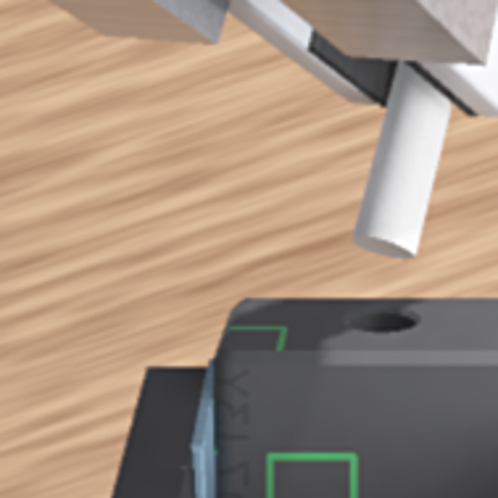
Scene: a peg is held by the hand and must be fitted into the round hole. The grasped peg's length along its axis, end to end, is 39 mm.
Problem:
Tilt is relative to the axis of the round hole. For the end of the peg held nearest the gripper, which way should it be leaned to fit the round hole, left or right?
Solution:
left

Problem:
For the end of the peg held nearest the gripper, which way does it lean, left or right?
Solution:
right

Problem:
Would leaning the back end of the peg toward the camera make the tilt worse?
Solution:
No
